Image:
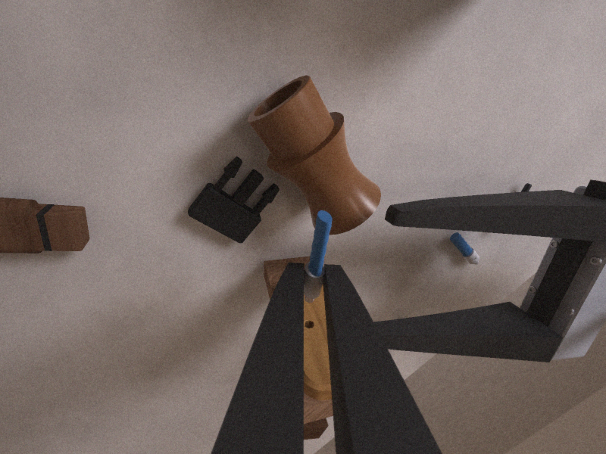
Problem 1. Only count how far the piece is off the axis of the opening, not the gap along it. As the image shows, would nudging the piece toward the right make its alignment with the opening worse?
No
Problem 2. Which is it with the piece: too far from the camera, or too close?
Too far from the camera, 3.9 mm.
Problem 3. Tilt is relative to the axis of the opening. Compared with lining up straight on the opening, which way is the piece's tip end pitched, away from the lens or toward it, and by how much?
Away from the lens, 6°
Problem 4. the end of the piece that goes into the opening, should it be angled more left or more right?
right
